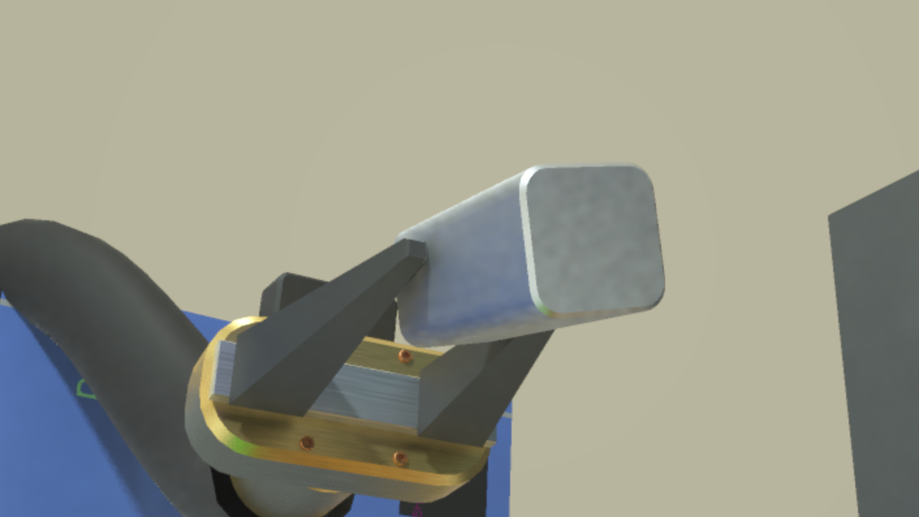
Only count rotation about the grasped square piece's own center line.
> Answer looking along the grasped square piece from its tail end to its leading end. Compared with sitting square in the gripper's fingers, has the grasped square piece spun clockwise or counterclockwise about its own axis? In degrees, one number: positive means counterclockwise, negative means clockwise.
-16
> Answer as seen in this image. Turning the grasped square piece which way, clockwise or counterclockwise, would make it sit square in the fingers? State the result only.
clockwise
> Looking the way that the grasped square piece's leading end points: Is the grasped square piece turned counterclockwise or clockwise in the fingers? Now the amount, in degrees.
16° clockwise
